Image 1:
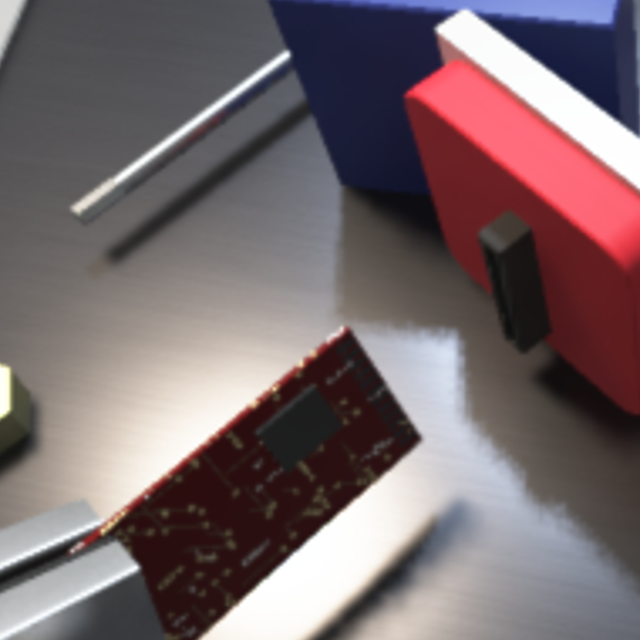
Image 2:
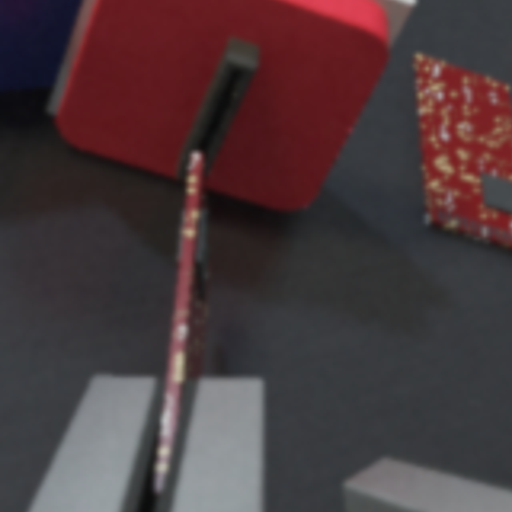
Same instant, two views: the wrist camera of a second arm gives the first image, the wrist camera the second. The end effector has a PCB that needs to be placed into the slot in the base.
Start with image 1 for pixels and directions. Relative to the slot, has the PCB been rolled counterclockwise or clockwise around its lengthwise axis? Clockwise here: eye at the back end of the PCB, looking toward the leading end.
counterclockwise
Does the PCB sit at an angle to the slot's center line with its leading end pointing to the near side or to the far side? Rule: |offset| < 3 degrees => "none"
none
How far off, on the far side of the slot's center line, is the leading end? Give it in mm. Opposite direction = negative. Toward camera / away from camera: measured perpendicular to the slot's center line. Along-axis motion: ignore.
-0.9
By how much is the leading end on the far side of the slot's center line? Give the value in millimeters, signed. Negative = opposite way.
-0.9
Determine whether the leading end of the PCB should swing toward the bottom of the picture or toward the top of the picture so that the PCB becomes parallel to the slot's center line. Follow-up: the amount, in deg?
down, 2 degrees
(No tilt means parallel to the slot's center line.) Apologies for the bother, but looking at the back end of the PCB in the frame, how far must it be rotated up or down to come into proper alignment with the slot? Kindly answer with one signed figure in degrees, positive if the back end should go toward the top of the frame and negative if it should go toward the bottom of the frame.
+2°
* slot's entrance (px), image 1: (501, 298)
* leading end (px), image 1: (386, 385)
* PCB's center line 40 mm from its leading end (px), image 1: (189, 553)
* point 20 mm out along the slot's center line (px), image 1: (411, 370)
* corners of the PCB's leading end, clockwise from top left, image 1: (345, 325), (350, 328), (424, 439), (419, 436)
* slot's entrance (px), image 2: (214, 125)
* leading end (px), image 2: (202, 211)
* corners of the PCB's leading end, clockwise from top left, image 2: (192, 152), (202, 152), (211, 266), (202, 266)
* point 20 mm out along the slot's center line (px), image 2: (203, 196)
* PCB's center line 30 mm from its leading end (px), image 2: (189, 348)
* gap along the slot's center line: 24.9 mm
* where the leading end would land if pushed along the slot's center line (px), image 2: (216, 121)
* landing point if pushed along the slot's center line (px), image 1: (500, 294)
